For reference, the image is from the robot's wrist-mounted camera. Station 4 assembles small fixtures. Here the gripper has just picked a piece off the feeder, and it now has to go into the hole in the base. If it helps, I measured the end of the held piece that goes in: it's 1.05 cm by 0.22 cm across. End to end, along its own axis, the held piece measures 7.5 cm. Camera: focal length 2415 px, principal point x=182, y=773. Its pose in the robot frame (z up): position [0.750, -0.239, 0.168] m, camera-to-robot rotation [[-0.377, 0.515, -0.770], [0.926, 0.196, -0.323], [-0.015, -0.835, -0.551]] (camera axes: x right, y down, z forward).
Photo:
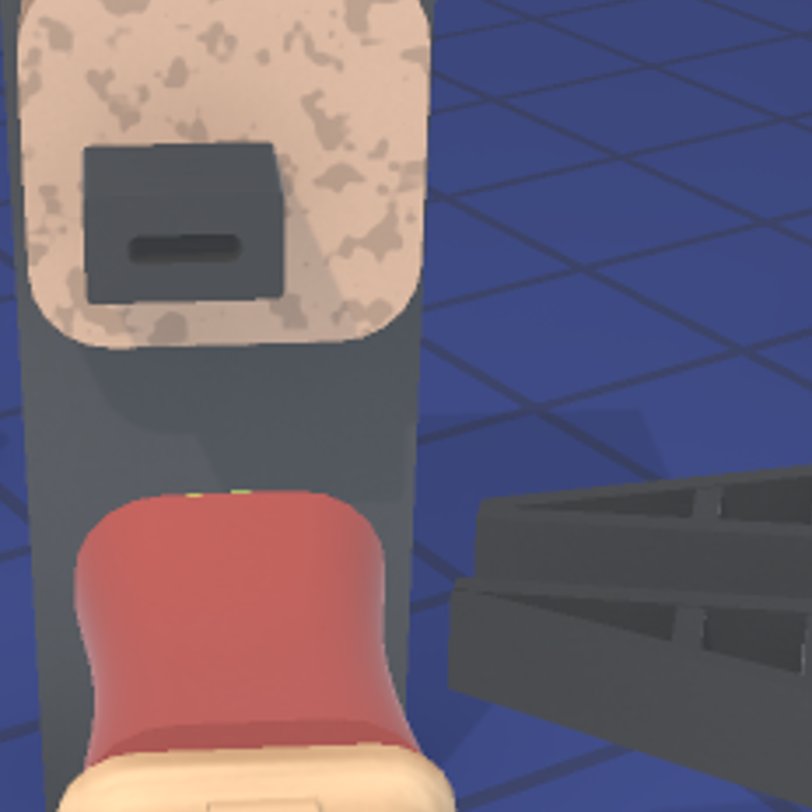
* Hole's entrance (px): x=184, y=249
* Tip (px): x=220, y=500
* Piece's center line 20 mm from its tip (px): x=235, y=640
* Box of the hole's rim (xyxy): [126, 233, 242, 264]
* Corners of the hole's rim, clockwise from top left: x=126, y=236, x=242, y=233, x=242, y=261, x=127, y=264
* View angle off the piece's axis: 27°
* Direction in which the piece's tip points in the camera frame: [-0.04, -0.55, 0.83]
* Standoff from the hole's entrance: 61 mm
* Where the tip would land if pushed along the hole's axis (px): x=187, y=201
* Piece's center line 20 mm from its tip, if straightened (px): x=235, y=640
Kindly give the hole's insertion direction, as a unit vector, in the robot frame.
[-0.91, -0.41, 0.00]
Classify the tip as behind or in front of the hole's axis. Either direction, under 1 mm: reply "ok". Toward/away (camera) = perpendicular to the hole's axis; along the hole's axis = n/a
In front
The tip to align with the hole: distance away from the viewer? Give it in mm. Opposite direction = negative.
5
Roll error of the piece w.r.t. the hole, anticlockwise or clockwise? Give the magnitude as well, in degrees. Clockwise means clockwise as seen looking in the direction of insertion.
0°
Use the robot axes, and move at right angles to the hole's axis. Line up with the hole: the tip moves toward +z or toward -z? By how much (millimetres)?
5 mm -z
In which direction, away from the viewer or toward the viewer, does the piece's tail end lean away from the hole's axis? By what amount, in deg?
0°
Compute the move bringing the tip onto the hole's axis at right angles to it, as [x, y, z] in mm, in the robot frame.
[0.1, -0.3, -4.7]
